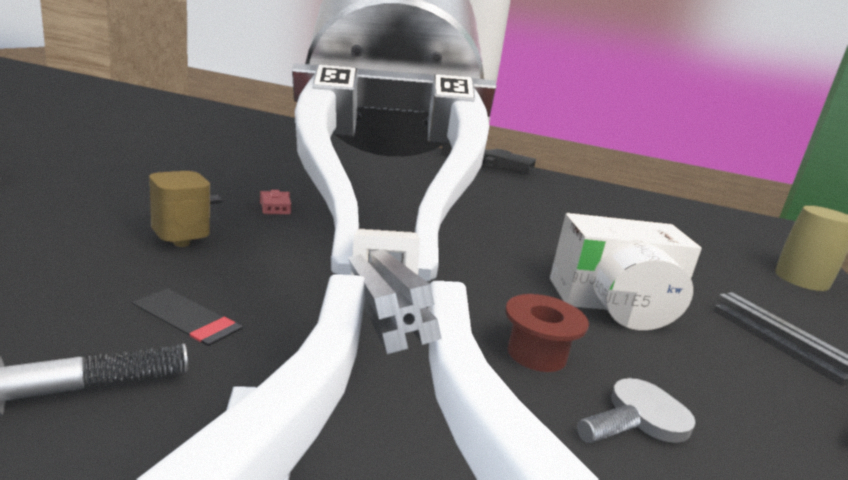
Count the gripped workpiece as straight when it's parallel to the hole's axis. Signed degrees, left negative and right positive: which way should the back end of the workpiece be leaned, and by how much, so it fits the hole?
-7.4°
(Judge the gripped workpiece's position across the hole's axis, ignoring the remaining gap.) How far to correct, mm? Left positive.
-4.4 mm
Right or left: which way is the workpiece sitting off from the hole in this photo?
left
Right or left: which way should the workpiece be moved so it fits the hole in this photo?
right
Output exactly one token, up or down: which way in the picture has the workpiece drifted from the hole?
up
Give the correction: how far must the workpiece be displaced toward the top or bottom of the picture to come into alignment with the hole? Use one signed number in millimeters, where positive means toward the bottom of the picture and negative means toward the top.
+0.7 mm
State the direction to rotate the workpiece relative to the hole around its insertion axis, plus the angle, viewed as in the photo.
clockwise, 16.2°
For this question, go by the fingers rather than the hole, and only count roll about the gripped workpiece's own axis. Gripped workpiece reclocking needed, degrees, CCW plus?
-16.4°
